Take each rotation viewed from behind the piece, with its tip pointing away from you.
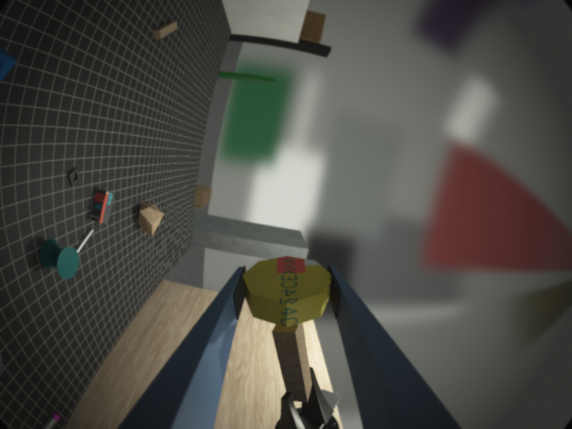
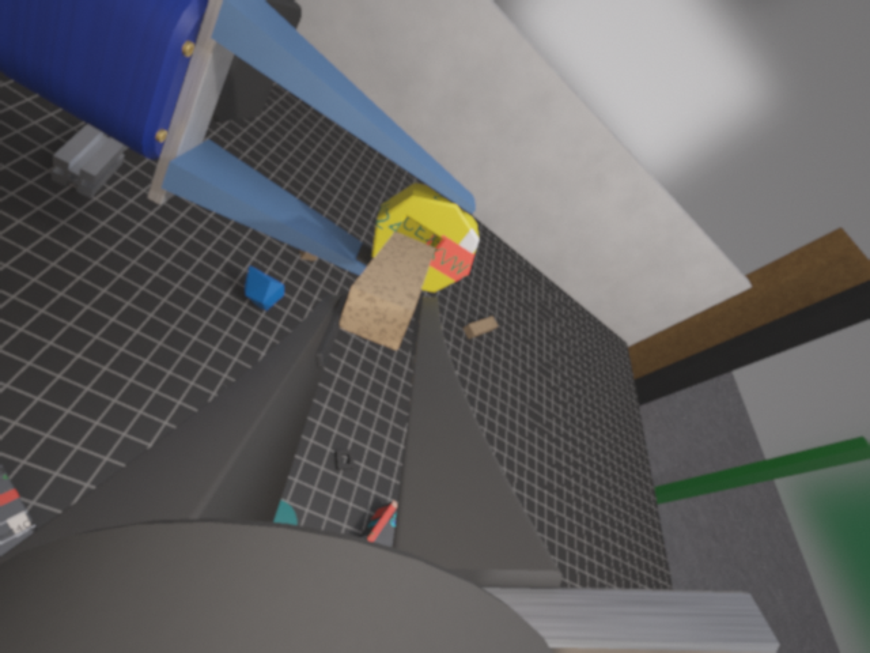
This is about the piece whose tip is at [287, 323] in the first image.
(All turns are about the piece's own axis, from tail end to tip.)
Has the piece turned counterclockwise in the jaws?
No
